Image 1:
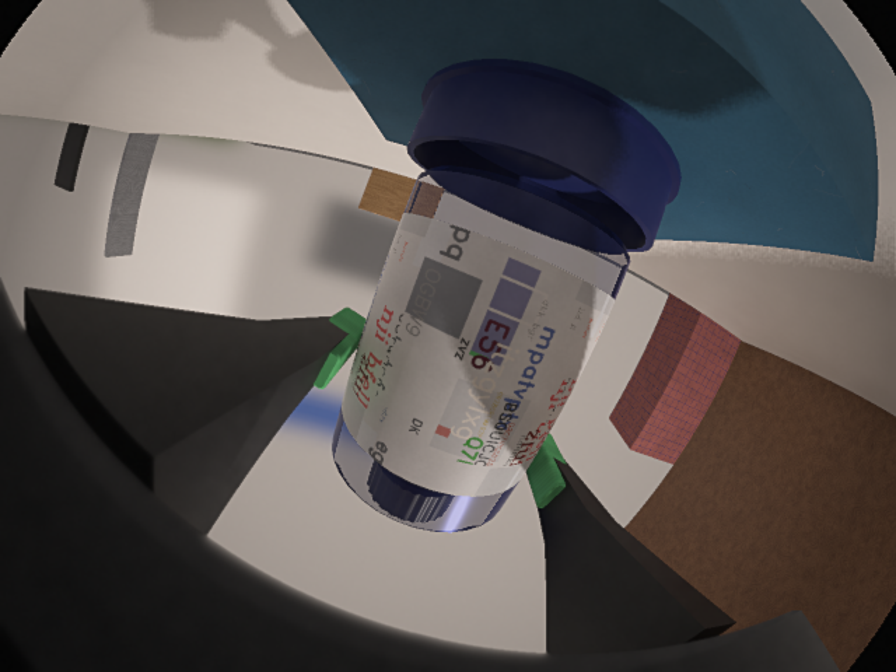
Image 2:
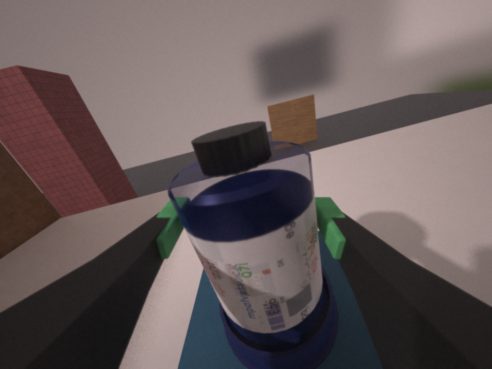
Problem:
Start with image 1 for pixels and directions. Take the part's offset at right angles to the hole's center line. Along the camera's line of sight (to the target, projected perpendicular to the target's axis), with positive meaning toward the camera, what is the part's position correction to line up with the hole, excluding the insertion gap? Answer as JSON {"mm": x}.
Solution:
{"mm": -3.4}
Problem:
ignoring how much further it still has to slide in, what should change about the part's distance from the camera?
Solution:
make it farther
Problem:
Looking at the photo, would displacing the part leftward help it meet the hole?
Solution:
Yes
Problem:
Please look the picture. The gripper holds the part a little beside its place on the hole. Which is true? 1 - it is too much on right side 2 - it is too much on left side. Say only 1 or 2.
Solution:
1
